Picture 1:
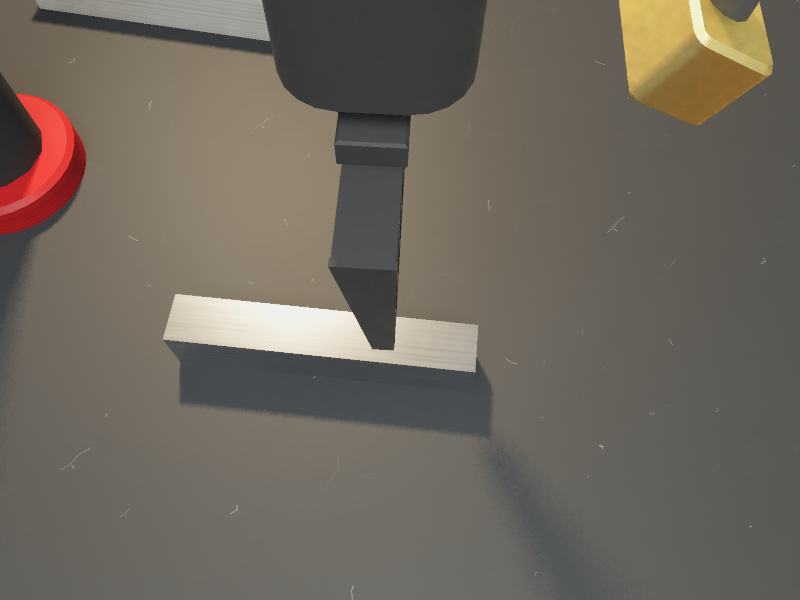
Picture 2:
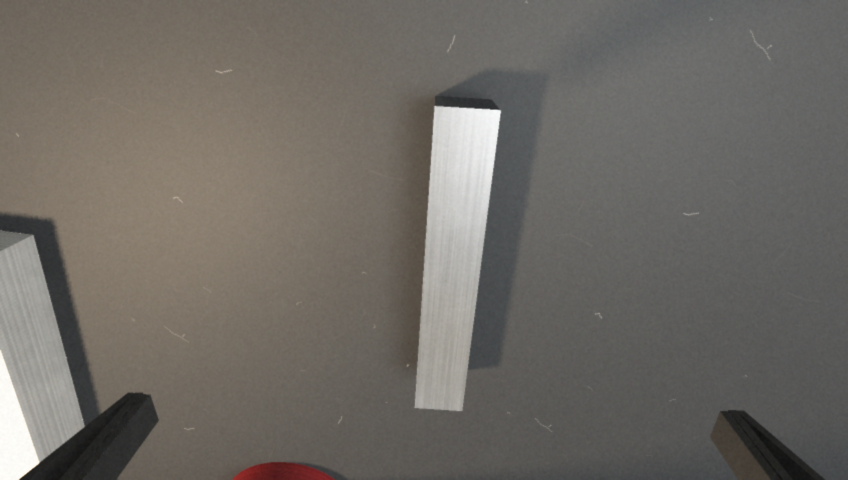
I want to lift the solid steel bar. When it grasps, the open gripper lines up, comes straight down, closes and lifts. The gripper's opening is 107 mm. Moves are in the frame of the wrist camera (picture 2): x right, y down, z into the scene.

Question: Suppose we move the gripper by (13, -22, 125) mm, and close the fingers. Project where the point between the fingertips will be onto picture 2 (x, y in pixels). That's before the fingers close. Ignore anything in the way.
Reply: (453, 263)

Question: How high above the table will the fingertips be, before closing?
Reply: 16 mm

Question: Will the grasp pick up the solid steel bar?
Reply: Yes.
